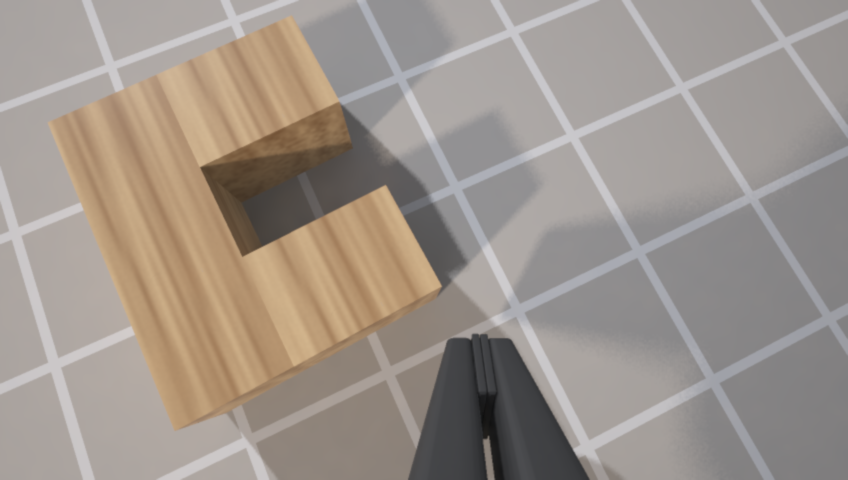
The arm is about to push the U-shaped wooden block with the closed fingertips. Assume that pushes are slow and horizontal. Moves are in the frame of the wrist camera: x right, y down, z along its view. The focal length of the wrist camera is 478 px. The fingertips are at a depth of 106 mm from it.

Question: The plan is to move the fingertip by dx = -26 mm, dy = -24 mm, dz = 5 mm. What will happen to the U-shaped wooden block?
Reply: It slides, and turns counterclockwise by about 10° (seen from above).

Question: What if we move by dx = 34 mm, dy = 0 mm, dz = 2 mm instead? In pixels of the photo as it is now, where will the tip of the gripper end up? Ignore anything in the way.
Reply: (625, 354)
